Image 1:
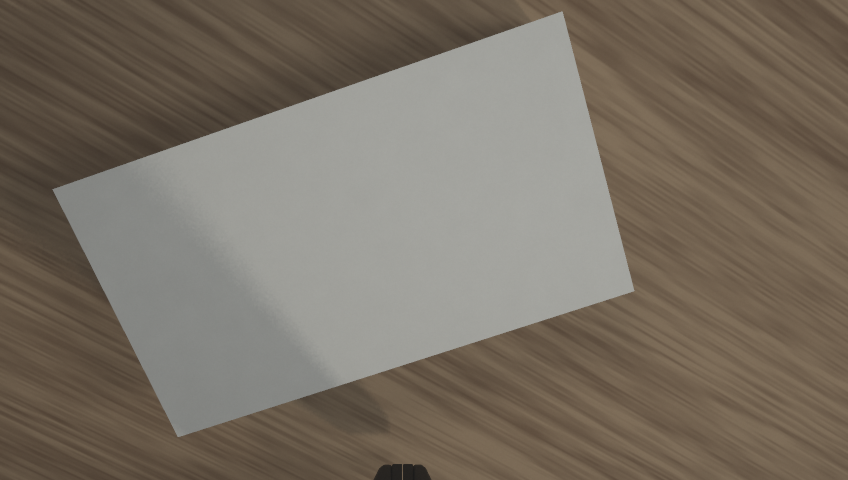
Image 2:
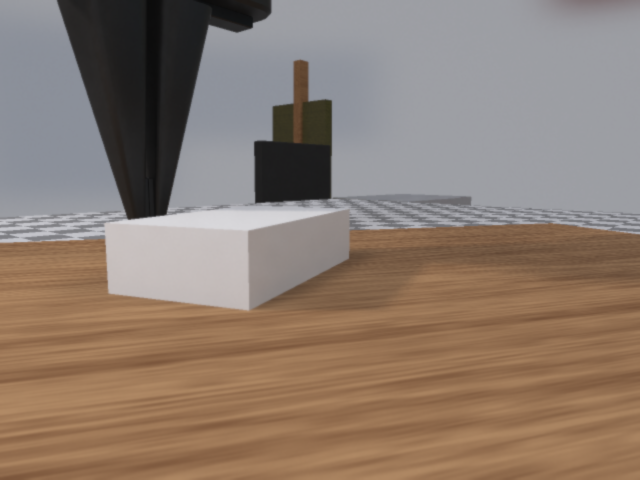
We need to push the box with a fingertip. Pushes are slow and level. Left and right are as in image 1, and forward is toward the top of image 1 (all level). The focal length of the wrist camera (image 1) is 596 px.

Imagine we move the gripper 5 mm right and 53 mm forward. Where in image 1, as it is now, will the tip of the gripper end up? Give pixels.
(423, 258)

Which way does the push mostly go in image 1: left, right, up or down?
up

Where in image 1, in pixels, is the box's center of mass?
(359, 227)

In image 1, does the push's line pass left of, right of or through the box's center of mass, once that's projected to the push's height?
Right of it

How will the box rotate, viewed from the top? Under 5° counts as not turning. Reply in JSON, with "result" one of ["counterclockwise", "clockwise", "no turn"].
{"result": "counterclockwise"}

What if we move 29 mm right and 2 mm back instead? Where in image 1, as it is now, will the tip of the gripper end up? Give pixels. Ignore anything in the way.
(522, 476)
